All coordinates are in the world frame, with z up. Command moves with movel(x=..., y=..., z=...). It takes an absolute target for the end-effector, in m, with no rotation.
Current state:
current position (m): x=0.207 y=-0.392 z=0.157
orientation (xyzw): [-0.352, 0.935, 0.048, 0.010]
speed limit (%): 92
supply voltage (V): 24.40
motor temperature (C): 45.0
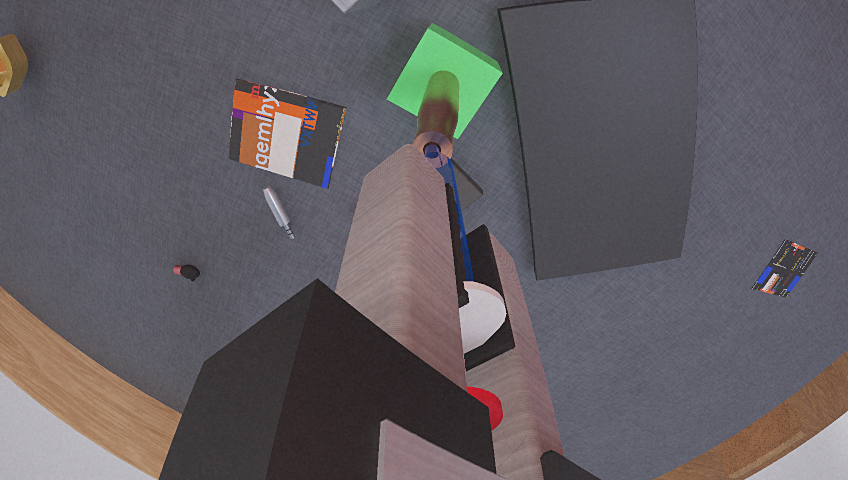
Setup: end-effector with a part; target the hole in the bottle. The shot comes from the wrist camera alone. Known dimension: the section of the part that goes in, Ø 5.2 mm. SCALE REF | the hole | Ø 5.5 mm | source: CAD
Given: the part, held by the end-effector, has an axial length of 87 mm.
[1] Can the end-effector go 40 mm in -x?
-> movel(x=0.167, y=-0.392, z=0.157)

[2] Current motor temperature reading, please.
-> 45.0 C
